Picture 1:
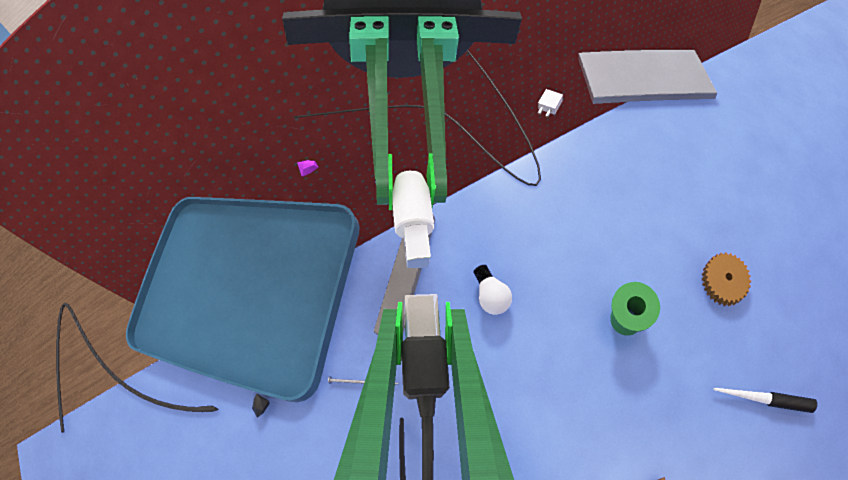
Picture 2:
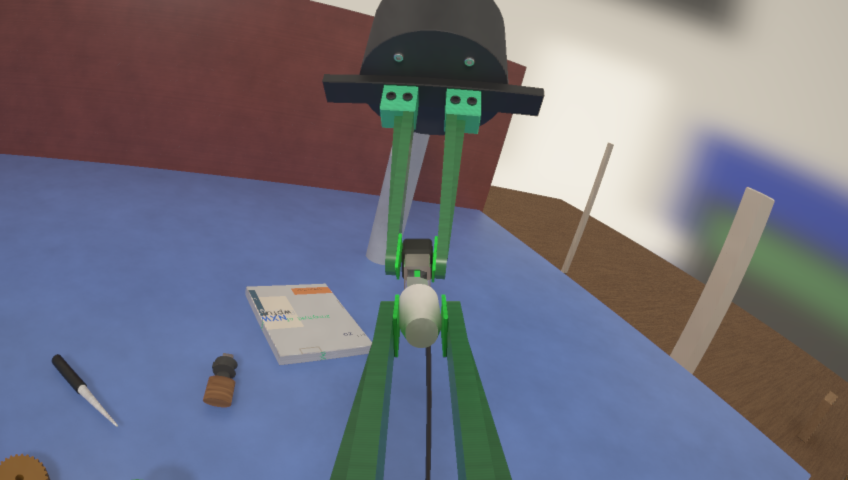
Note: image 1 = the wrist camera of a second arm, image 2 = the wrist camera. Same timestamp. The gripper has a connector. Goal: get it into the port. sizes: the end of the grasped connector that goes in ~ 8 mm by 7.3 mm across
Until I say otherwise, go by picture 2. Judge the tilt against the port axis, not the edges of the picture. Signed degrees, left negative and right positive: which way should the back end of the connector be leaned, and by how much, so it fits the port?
-3°
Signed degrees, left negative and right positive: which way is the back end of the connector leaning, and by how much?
+3°
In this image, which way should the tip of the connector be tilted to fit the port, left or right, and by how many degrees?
Right, 3 degrees
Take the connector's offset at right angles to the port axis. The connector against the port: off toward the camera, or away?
toward the camera
